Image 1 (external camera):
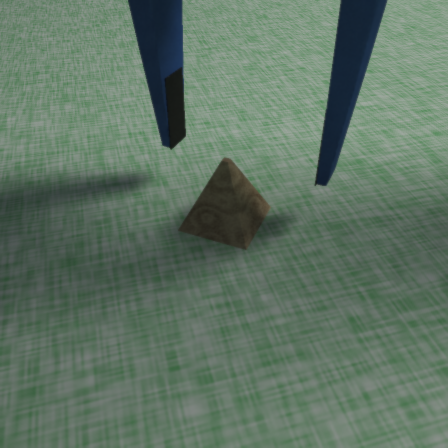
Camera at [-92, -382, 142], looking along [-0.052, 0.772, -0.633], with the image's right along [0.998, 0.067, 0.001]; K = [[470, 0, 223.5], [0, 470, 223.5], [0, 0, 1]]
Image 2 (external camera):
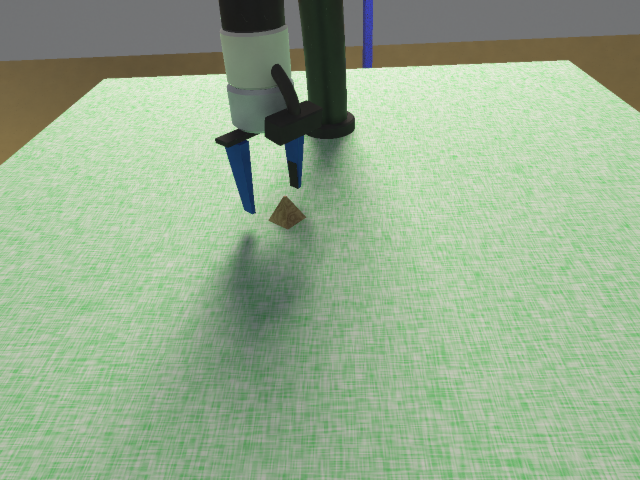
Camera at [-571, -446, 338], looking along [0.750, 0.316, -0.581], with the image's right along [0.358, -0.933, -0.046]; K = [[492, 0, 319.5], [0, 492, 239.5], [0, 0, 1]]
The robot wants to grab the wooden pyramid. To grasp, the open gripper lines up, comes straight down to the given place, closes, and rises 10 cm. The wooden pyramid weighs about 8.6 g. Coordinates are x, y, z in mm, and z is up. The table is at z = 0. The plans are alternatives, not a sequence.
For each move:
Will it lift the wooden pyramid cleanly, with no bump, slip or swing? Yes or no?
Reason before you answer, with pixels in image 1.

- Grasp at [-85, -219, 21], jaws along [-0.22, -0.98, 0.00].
Open fingertips: [243, 259] and [281, 158]
Their height above the table: 21 mm
Way in: clear.
Between the pads: nothing. They close 4 mm to the side of it.
Answer: No

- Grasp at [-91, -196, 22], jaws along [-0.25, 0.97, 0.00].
Open fingertips: [236, 133] and [273, 219]
Their height above the table: 22 mm
Way in: clear.
The fingers overlap it by 5 mm from their tips.
They meet a corner or a slope.
That's too steep for friction to hold.
Answer: No

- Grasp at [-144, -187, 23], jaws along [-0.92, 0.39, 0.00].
Open fingertips: [85, 138] and [212, 174]
Their height above the table: 23 mm
Way in: a finger hits the wooden pyramid at [223, 159].
Answer: No

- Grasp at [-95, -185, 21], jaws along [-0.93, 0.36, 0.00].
Open fingertips: [178, 143] and [319, 177]
Their height above the table: 21 mm
Way in: clear.
Between the pads: nothing. They close 7 mm to the side of it.
Answer: No
